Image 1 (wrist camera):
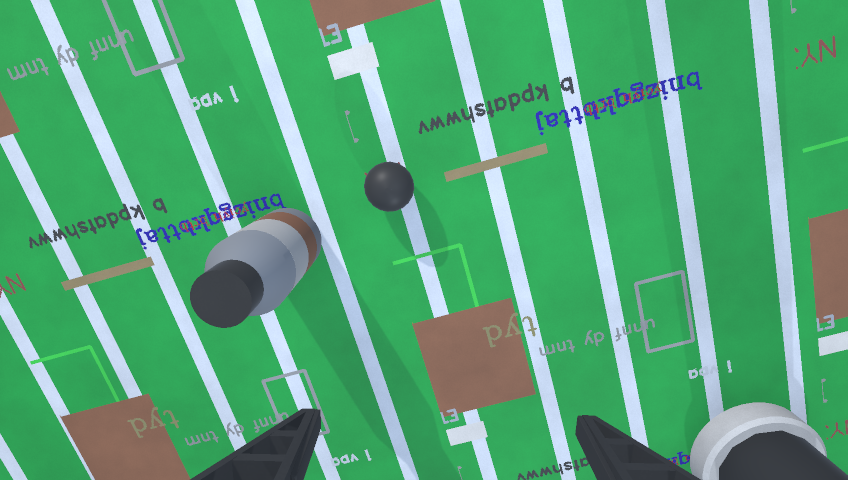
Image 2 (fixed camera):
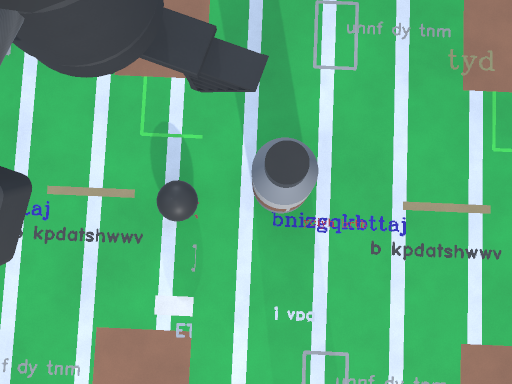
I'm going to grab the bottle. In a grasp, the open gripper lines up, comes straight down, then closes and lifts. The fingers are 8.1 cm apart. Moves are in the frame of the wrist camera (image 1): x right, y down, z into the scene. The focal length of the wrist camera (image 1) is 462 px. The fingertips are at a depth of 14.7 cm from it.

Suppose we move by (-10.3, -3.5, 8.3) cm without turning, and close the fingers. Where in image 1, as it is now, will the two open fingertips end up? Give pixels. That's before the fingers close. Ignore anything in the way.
(151, 283) and (314, 287)

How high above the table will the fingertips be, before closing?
8.8 cm

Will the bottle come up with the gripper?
Yes.

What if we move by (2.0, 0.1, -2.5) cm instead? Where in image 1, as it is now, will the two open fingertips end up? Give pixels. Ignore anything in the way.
(374, 458) and (682, 466)

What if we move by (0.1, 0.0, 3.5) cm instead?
(344, 383) and (549, 388)
